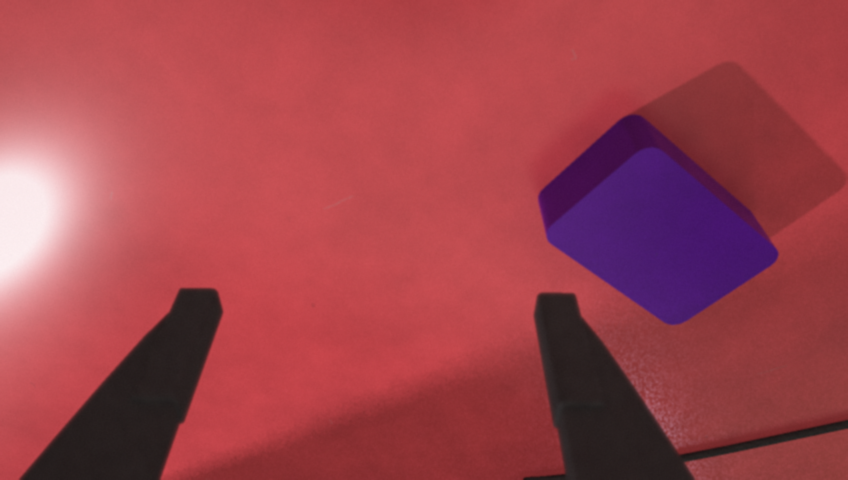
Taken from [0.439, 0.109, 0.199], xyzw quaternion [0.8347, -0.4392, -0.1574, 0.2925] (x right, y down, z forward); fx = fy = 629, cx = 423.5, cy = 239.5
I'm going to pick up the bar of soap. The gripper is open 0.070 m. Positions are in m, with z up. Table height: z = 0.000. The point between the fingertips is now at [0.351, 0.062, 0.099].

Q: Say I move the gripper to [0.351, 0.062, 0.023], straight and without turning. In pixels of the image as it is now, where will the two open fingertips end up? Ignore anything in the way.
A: [283, 131] and [503, 134]

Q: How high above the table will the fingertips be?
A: 0.023 m

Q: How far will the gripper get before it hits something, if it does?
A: All the way

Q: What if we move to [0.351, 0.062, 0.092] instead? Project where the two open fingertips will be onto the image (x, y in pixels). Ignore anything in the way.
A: [229, 278] and [530, 281]

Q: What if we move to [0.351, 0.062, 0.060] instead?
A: [258, 199] and [516, 203]

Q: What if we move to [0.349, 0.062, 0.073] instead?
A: [242, 236] and [514, 240]

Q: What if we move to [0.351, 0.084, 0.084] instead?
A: [147, 216] and [453, 220]
